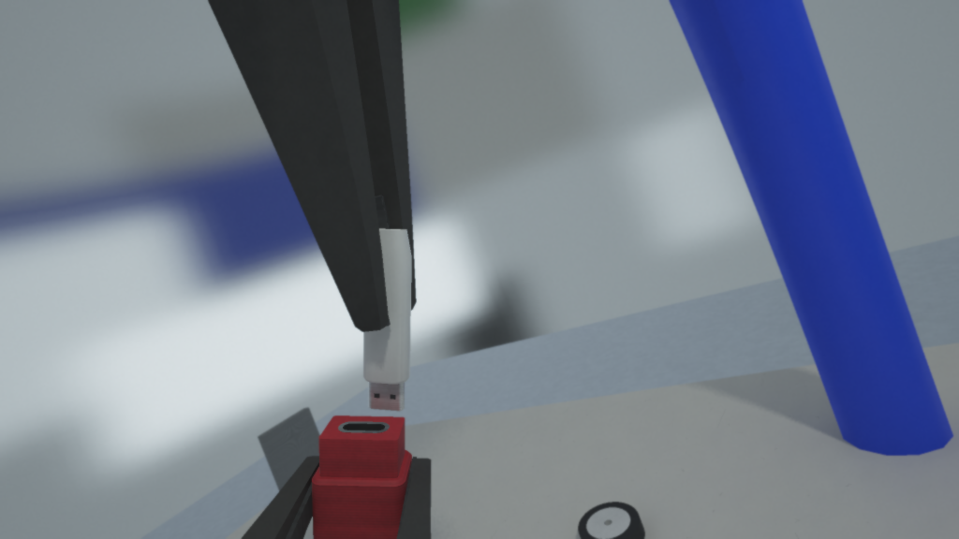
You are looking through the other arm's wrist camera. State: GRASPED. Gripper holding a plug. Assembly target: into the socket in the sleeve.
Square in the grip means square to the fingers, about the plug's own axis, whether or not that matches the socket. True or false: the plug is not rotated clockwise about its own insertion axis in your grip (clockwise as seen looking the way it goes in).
True
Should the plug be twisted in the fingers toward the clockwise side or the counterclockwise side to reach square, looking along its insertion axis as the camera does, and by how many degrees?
the clockwise side, 11.9 degrees
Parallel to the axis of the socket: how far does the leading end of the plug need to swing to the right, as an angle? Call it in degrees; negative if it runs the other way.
0.7
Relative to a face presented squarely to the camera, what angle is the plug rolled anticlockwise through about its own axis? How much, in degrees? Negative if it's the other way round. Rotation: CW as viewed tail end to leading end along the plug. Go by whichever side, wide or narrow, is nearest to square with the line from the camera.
-17.9
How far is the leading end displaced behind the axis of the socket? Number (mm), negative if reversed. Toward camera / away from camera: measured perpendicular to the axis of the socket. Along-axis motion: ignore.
8
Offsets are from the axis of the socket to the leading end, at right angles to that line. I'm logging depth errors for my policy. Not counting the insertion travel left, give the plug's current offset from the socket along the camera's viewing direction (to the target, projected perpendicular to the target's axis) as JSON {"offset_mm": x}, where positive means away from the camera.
{"offset_mm": 8}
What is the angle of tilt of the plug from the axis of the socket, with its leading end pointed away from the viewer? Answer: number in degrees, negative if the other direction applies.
-1.2
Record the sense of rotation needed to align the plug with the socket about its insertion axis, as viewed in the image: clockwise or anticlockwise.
anticlockwise
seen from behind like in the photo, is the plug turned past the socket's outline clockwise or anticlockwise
clockwise
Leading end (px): (386, 408)
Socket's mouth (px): (363, 427)
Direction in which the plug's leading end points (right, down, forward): [-0.03, 0.99, 0.10]
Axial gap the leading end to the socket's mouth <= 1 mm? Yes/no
Yes
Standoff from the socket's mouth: 0 mm
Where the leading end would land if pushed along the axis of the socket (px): (386, 409)
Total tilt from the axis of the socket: 1.4 degrees
